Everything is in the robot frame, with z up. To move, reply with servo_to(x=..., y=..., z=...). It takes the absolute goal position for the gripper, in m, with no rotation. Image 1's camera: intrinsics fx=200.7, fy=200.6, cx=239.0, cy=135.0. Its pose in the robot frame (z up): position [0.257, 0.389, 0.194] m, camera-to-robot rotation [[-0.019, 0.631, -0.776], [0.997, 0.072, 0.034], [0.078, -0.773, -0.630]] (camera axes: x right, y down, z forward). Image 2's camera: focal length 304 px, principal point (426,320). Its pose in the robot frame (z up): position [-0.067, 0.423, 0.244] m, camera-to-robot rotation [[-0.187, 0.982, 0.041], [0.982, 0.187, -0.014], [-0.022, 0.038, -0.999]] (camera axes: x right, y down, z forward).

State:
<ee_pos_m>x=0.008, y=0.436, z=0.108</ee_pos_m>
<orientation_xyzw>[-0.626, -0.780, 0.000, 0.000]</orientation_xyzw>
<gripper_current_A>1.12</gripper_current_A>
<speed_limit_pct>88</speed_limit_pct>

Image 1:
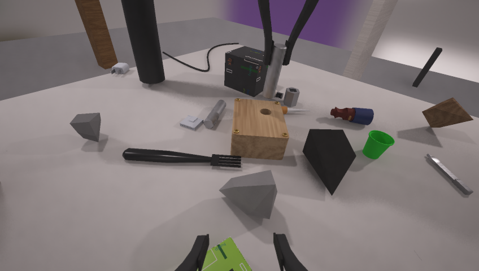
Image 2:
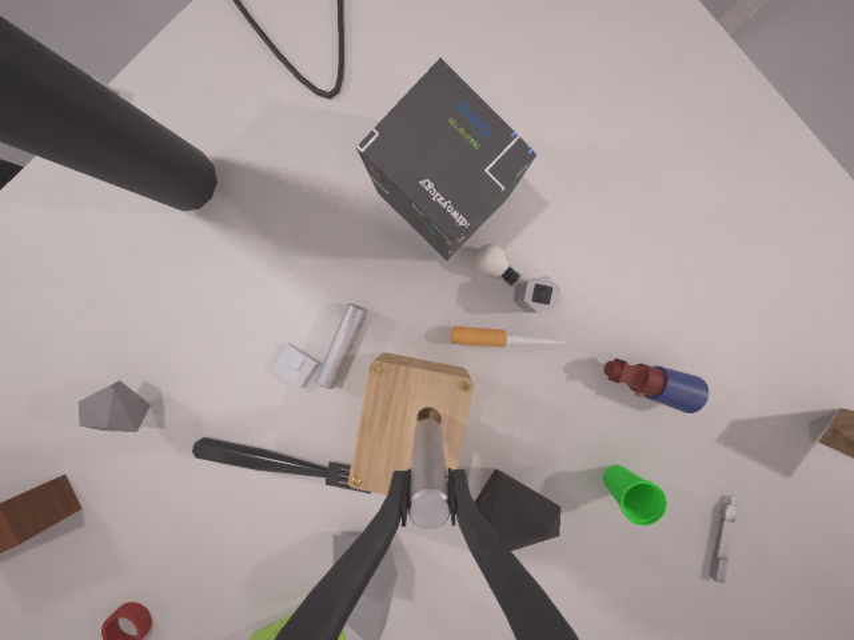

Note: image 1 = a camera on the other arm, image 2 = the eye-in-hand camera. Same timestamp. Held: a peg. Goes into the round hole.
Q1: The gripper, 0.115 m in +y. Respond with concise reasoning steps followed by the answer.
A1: Now at x=0.008, y=0.436, z=0.108
Move by x=0.000, y=0.115, z=0.000
x: 0.008 + 0.000 = 0.008
y: 0.436 + 0.115 = 0.551
z: 0.108 + 0.000 = 0.108
So: servo_to(x=0.008, y=0.551, z=0.108)
